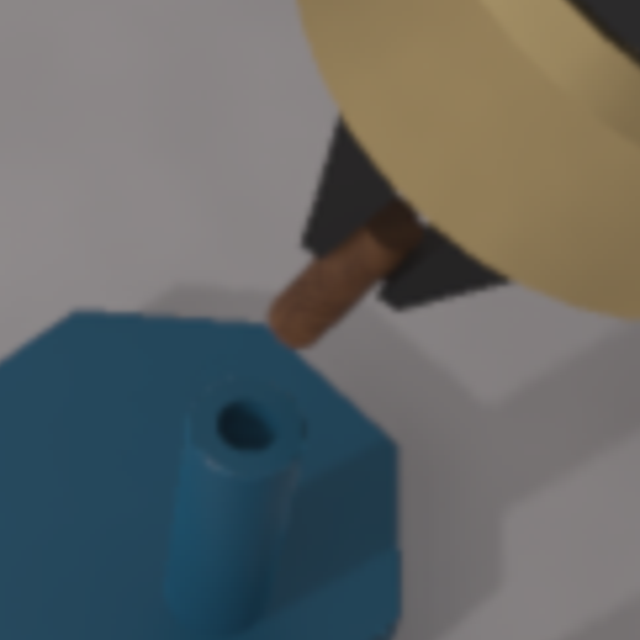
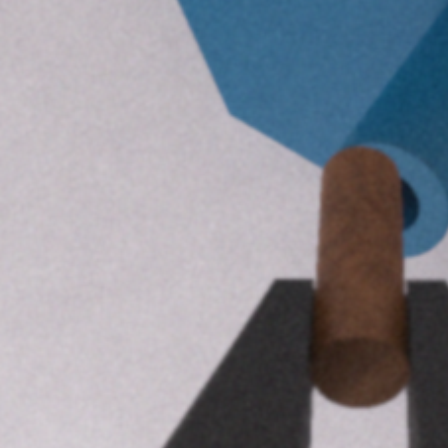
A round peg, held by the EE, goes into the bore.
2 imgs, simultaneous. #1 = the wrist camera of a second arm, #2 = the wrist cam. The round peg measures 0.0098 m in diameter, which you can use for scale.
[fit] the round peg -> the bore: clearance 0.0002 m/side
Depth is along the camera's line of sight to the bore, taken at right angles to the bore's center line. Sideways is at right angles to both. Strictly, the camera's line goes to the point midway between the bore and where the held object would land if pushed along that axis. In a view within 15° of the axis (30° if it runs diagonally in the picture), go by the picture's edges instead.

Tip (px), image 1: (295, 321)
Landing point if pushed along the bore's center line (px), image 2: (397, 126)
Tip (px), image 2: (360, 180)
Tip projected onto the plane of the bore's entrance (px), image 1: (285, 373)
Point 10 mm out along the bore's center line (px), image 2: (360, 240)

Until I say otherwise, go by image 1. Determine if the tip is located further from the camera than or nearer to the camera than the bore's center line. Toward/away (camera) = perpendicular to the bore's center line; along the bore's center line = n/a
Further

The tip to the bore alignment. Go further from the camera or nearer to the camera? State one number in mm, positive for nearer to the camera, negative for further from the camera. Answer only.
11.6
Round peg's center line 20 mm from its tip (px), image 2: (360, 280)
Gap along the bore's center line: 14.4 mm

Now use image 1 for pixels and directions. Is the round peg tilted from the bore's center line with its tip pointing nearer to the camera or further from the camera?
Further

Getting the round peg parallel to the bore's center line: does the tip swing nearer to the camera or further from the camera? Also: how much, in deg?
6 degrees nearer

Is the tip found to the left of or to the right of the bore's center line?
Right

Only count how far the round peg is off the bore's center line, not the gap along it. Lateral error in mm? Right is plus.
4.5 mm
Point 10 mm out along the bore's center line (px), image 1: (254, 390)
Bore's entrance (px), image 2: (385, 202)
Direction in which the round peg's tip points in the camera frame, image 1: [-0.25, 0.40, 0.88]

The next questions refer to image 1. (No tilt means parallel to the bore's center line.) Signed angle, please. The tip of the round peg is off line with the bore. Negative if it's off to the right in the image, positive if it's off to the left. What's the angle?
19°

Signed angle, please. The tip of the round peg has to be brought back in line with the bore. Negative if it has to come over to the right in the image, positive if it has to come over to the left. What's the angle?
-19°
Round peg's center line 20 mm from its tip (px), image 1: (349, 266)
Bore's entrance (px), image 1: (247, 425)
